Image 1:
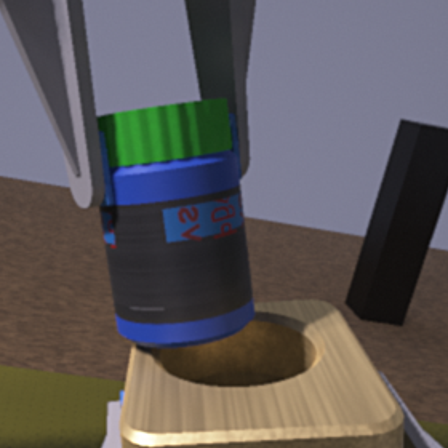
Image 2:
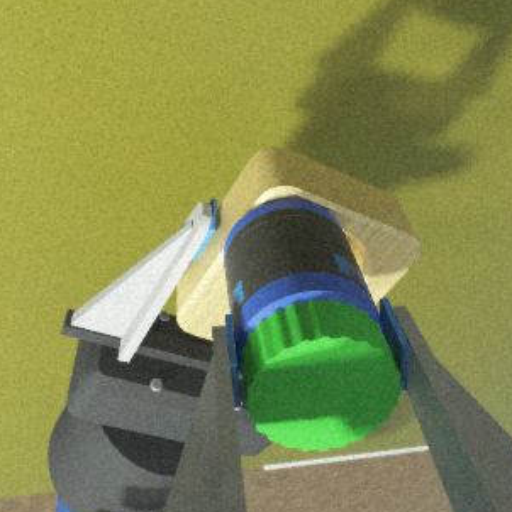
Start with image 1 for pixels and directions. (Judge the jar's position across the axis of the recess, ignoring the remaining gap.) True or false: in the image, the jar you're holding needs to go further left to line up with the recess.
False

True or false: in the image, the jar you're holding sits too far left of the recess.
True

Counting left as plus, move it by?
-12.1 mm

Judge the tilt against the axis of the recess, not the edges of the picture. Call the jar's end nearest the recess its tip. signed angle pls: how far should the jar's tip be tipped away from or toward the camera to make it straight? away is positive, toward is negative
+6°

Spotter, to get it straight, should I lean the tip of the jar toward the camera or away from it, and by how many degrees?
Away from the camera, 6°

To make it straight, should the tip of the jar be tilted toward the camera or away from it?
The tip should be tilted 6° away from the camera.

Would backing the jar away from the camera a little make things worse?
Yes

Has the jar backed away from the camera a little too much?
Yes

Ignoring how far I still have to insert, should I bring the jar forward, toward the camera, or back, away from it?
I should bring it forward.

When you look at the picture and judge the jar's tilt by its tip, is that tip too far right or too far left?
The tip is too far right.

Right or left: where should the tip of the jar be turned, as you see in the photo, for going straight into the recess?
left

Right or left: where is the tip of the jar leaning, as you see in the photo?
right
